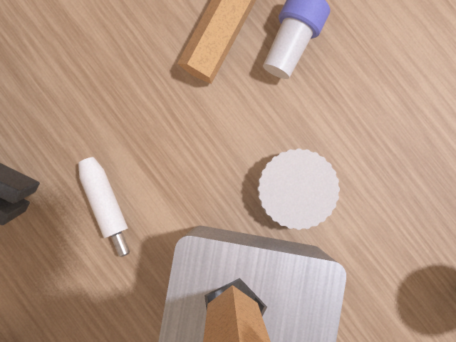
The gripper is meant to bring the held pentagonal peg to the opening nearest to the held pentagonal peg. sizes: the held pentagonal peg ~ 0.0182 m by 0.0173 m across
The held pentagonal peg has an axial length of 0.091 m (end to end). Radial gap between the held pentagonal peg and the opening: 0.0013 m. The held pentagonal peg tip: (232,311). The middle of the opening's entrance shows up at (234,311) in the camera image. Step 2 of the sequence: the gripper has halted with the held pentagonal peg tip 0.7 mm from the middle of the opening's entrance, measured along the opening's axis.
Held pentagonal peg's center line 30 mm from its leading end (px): (235,341)
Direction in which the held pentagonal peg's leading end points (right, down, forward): [-0.02, 0.06, 1.00]
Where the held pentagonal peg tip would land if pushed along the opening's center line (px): (232,311)
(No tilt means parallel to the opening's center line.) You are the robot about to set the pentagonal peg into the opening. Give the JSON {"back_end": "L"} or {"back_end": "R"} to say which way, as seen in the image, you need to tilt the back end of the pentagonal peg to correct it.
{"back_end": "L"}
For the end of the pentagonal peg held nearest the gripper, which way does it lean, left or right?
right
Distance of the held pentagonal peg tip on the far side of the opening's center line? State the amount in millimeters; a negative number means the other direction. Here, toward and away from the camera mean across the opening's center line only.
0
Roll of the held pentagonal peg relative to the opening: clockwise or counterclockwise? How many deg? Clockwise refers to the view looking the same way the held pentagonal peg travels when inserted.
Counterclockwise, 11 deg
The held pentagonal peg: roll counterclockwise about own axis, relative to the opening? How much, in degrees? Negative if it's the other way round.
+11
